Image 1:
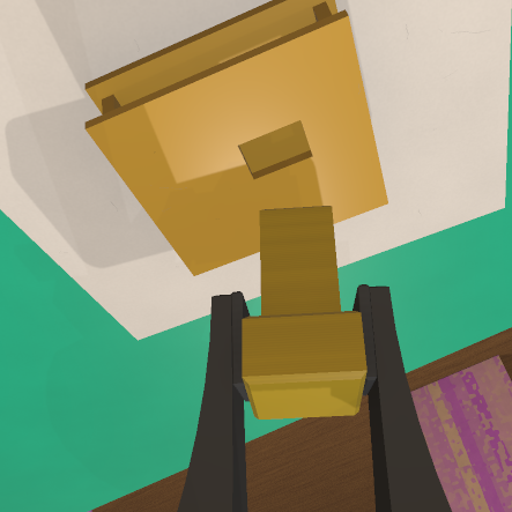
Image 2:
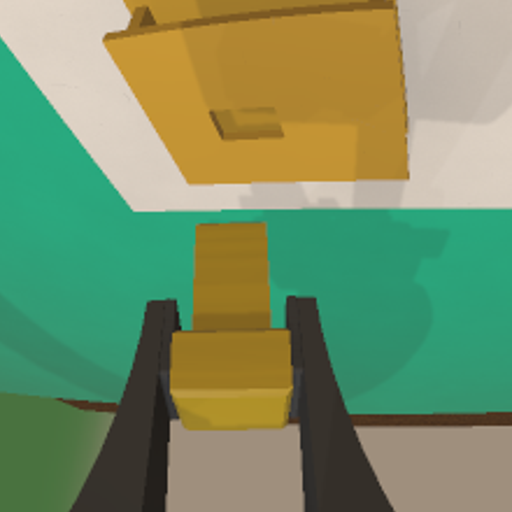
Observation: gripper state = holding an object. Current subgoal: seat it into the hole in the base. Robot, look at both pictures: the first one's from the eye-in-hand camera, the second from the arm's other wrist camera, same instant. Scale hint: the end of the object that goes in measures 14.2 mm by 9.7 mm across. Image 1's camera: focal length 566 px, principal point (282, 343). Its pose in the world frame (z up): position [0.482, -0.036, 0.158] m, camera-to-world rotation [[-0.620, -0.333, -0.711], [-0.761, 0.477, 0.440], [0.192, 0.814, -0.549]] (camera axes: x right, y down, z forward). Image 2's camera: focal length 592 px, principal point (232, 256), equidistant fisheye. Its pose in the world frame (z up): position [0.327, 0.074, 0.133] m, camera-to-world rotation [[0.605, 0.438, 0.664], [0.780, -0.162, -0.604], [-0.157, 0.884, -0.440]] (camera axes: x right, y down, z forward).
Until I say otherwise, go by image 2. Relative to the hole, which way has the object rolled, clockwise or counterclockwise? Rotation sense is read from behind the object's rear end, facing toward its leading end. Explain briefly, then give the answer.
Across its leading end, its midline runs from (202, 234) to (261, 233)
Matched to the hole, that would run from (203, 239) to (260, 229)
So it's rolled about 14° clockwise
Answer: clockwise
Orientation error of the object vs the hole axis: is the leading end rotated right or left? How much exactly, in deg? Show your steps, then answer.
Leading end at (231, 234)
30 mm back along its center line: (232, 367)
If it were straight, that would be at (206, 372)
The difference has a component of 24.3 px right
At about 5.41 px/mm, that's 24.3 / 5.41 = 4.5 mm
Its rear end leans asin(4.5 / 30) = 9° that way, so its leading end points left
Answer: left, 9°
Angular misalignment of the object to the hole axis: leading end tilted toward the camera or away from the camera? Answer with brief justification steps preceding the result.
If it were straight, the object would be seen about 62° from end-on
It's seen about 54° from end-on
Its rear end leans 62 - 54 = 8° toward the camera, so its leading end points away from the camera
Answer: away
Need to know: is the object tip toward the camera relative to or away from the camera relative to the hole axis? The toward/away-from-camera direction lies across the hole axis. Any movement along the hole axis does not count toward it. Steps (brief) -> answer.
Image 2: leading end at (231, 234), hole at (247, 124)
Image 1: leading end at (296, 220), hole at (276, 151)
Let g be the gap along the axis, d the offset away from image 2's camera, and s the offset to the right in image 2
s ≈ 1.1 mm
In image 2 it looks 22.9 mm out along the axis: 0.78 g + 0.63 d = 22.9
In image 1 it looks 13.9 mm out along the axis: 0.62 g - 0.75 d - 0.23 s = 13.9
Solving: g = 26.7 mm, d = 3.2 mm
Answer: away
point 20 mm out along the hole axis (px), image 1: (293, 209)
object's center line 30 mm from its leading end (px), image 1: (303, 353)
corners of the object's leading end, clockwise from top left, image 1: (264, 209), (326, 205), (326, 230), (267, 233)
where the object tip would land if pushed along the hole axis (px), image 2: (250, 134)
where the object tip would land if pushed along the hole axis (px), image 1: (272, 139)
